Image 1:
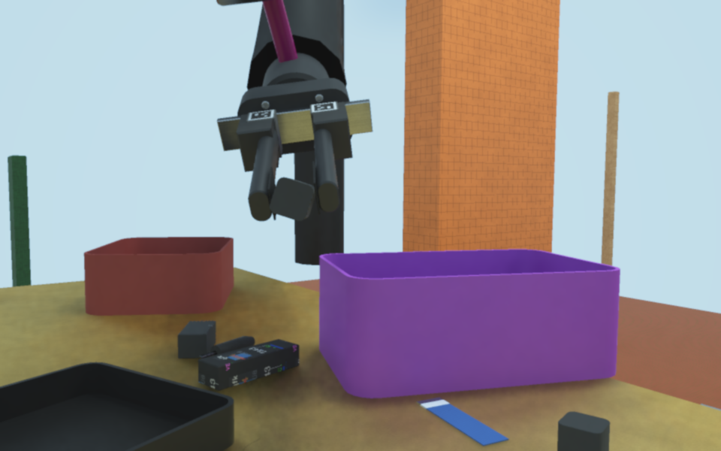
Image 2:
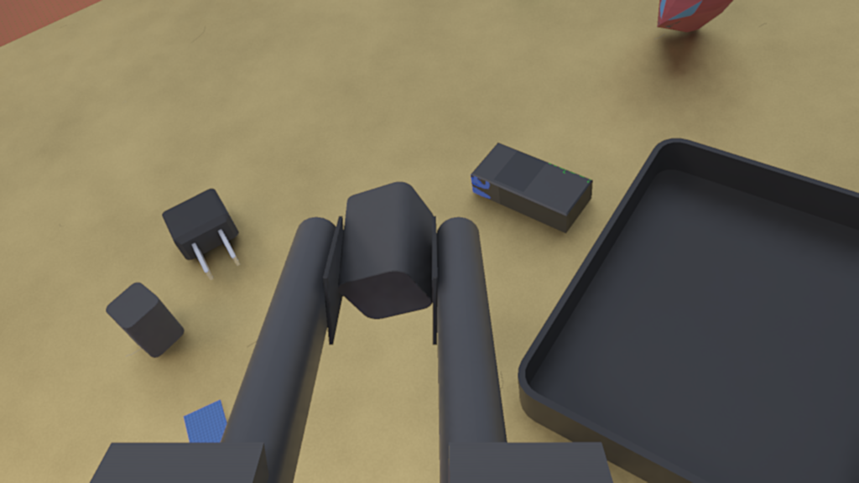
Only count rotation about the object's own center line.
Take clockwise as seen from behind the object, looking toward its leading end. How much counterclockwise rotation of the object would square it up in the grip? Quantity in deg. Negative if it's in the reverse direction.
-26

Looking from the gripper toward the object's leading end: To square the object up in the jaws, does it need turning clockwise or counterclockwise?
clockwise

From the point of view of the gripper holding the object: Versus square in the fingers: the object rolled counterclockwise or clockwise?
counterclockwise
